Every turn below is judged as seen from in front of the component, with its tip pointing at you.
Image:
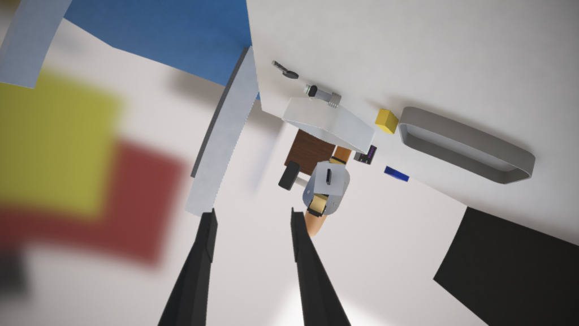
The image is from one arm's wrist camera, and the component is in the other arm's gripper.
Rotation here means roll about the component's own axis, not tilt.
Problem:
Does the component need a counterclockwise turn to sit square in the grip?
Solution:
no
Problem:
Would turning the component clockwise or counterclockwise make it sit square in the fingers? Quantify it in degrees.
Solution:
clockwise, 17.7°
